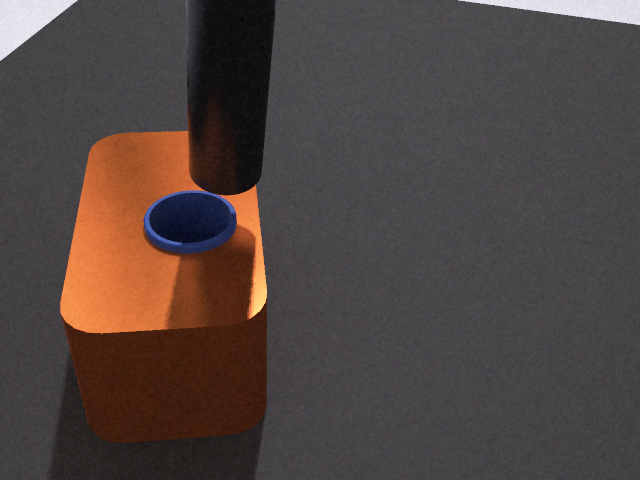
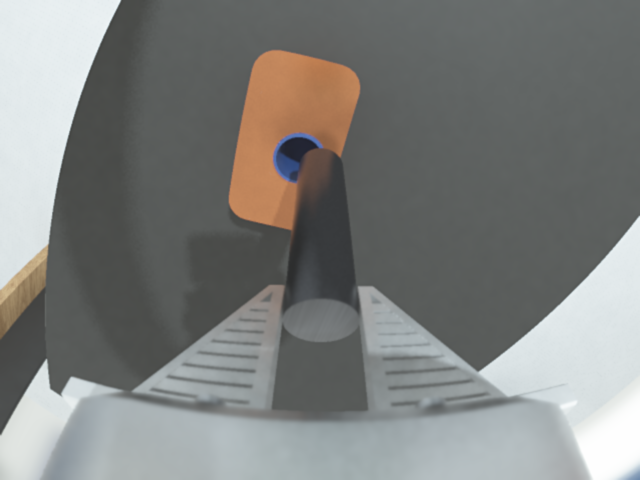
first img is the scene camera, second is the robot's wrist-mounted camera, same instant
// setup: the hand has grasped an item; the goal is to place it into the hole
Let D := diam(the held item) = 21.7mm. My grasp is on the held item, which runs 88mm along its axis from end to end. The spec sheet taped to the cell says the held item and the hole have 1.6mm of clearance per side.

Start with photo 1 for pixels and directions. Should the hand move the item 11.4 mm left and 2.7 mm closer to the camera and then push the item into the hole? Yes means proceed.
No. Swing the item's rear end 3° left and 11° farther from the camera, pivoting on its tip. Then make that move, and push it straight in.
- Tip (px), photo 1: (225,168)
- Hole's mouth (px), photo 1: (190,216)
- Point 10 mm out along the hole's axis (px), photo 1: (188,190)
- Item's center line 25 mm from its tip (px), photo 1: (227,104)
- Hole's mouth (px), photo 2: (299,159)
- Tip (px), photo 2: (321,168)
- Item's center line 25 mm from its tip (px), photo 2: (321,196)
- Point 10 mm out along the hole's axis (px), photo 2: (297,164)
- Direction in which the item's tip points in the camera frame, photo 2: [0.01, -0.65, 0.76]
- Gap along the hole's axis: 15.2 mm
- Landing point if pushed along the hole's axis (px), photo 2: (321,159)
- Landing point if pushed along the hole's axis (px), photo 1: (227,209)
